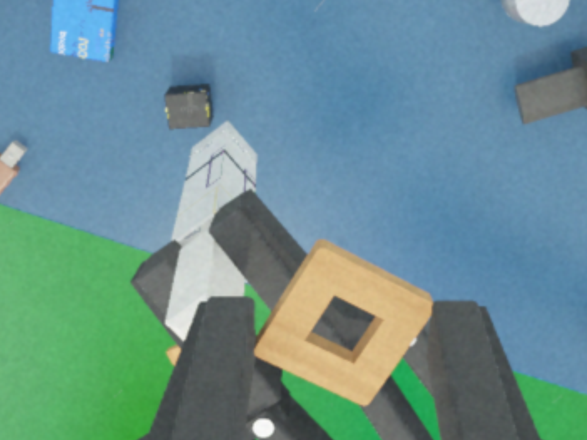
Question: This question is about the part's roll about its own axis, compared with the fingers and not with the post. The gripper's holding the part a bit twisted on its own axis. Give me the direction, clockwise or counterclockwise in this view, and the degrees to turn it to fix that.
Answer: Counterclockwise, 29.4°
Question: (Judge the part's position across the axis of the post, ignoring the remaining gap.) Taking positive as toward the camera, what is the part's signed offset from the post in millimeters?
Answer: +1.7 mm
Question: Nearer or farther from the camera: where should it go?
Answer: farther
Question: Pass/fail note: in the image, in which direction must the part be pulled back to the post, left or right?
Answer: Left
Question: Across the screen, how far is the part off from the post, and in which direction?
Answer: 27.1 mm to the right
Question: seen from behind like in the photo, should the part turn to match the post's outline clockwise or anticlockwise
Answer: clockwise
